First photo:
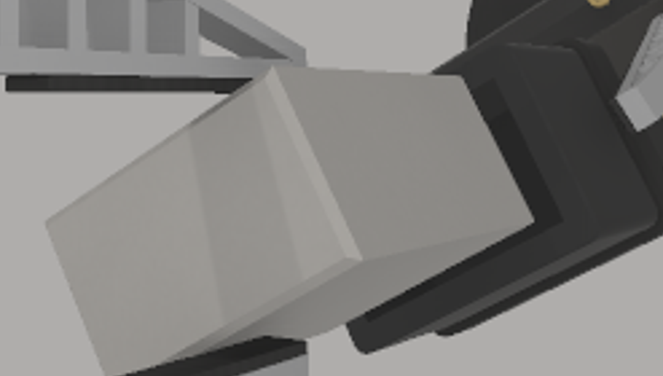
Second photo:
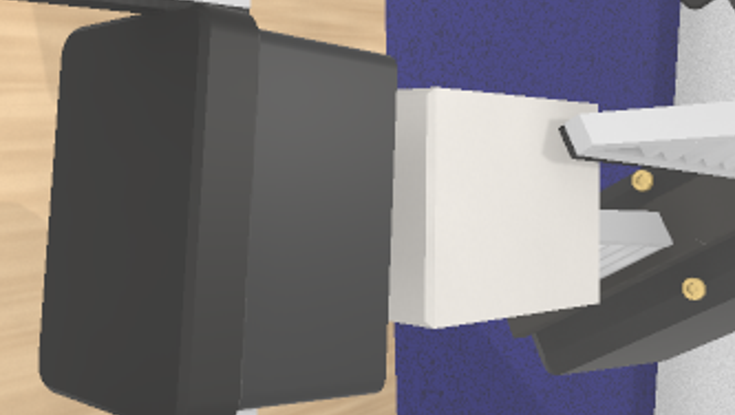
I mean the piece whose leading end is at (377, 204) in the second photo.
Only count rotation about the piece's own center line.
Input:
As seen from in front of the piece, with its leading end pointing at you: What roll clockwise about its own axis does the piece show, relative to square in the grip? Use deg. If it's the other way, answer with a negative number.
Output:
29
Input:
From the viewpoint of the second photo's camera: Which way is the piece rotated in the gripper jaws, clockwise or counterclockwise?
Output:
clockwise
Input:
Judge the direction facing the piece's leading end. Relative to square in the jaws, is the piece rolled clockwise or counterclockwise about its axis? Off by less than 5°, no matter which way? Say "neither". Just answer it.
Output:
clockwise
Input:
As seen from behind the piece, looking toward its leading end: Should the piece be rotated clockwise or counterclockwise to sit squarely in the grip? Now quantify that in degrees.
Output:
clockwise, 29°
